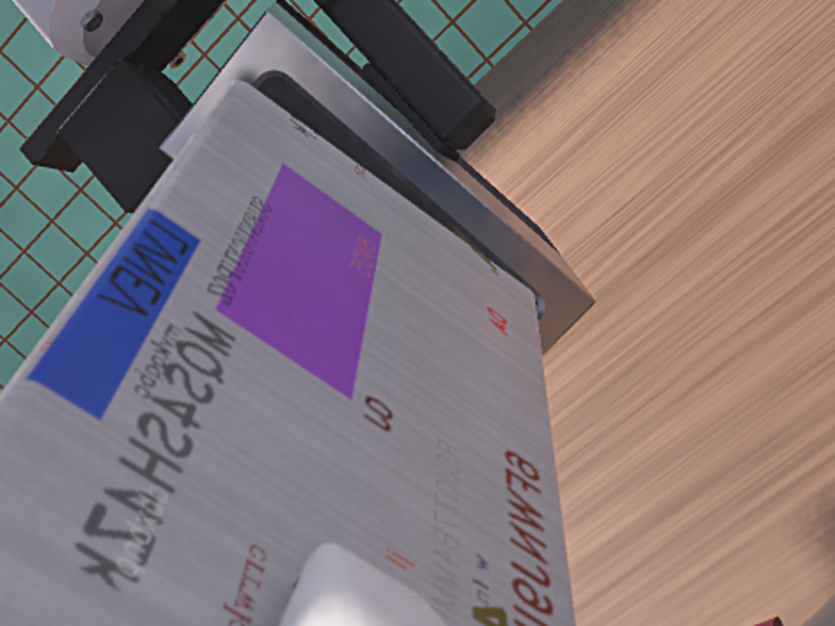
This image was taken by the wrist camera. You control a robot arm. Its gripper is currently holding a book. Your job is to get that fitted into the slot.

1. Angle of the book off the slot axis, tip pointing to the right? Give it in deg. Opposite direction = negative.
6
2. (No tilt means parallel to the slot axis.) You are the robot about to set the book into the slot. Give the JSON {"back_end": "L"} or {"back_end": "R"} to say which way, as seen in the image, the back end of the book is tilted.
{"back_end": "L"}
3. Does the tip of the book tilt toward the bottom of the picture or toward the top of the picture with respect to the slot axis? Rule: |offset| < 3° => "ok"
Up
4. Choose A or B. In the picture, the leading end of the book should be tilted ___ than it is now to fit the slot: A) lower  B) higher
A
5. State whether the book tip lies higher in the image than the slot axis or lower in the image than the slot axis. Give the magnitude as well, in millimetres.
Higher, 2.8 mm
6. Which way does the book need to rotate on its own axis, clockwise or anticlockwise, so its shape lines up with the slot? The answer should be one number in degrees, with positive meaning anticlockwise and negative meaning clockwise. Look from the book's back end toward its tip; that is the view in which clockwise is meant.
-5
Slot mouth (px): (384, 227)
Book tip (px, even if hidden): (368, 221)
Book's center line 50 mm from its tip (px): (340, 352)
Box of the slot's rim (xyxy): [213, 70, 545, 368]
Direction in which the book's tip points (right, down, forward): [0.09, -0.51, 0.86]
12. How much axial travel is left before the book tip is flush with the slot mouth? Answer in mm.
Unclear from nearly end-on: about 0 to 19 mm. A look from the side would help.
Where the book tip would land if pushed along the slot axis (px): (367, 213)
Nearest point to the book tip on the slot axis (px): (386, 236)
